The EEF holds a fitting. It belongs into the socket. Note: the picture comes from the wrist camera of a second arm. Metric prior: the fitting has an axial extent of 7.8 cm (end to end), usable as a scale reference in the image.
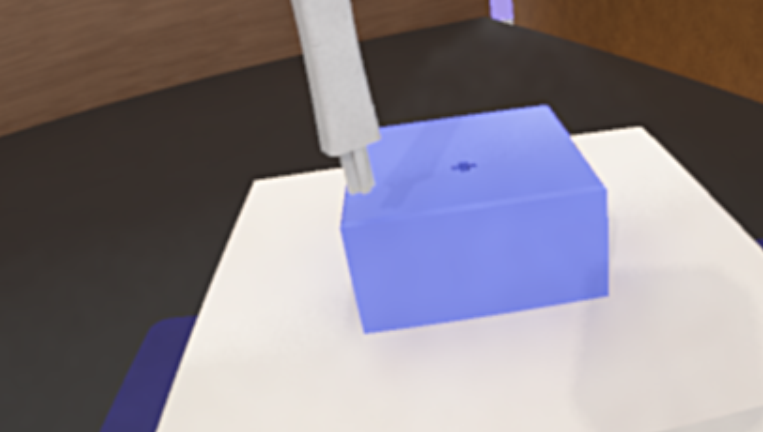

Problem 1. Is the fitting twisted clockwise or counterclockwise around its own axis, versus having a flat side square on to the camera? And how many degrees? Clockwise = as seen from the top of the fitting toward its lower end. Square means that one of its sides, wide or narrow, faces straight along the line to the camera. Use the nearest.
Hard to tell from this view: somewhere between 5° clockwise and 28° counterclockwise. A closer look or another angle would help.
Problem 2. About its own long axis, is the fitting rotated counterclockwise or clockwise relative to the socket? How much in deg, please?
Hard to tell from this view: probably between 20° counterclockwise and 53° counterclockwise. A closer look or another angle would help.
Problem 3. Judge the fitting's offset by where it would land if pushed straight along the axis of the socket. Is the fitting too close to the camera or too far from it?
Too close
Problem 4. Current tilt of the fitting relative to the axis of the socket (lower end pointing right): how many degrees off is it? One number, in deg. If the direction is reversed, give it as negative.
2
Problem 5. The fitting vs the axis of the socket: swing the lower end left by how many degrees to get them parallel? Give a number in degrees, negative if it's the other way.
2
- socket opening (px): (463, 166)
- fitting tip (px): (361, 189)
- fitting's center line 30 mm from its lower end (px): (326, 29)
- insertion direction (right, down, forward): [0.09, 0.90, 0.42]
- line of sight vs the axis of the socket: 67°
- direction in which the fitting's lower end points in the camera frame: [0.13, 0.89, 0.44]
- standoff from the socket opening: 9.6 mm
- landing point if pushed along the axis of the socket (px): (370, 235)
